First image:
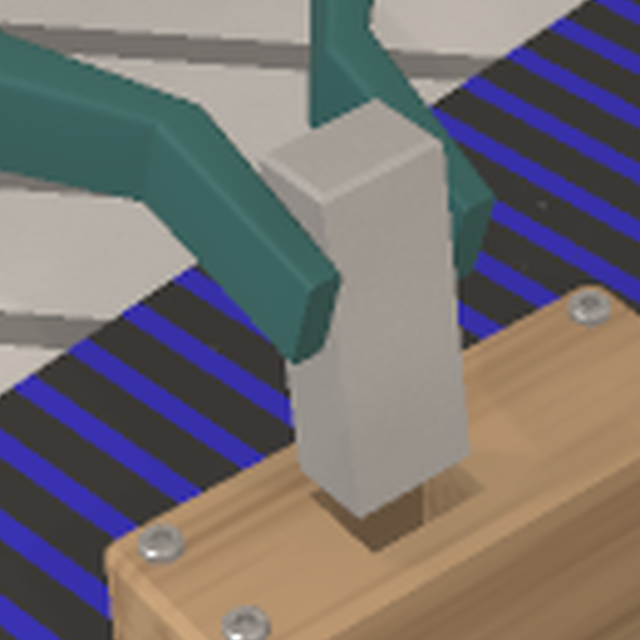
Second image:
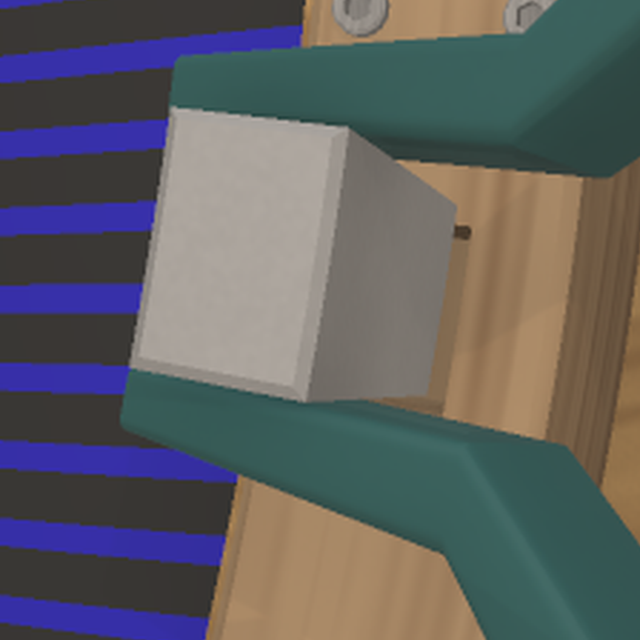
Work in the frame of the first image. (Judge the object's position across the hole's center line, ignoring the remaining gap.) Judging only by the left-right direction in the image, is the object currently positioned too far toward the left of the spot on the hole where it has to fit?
Yes
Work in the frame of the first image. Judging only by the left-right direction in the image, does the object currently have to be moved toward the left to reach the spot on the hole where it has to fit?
No
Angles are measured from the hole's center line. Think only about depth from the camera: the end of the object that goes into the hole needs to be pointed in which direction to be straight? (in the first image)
Away from the camera
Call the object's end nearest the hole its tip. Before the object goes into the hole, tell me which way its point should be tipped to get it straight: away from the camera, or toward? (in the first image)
Away
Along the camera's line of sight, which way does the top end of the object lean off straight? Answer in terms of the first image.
Away from the camera
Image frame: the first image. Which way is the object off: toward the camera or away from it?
Toward the camera, 1.1 mm.
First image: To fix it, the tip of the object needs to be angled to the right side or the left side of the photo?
It needs to be angled to the left side.
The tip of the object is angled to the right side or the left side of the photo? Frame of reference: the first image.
It is angled to the right side.
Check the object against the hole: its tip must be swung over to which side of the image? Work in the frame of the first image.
Left
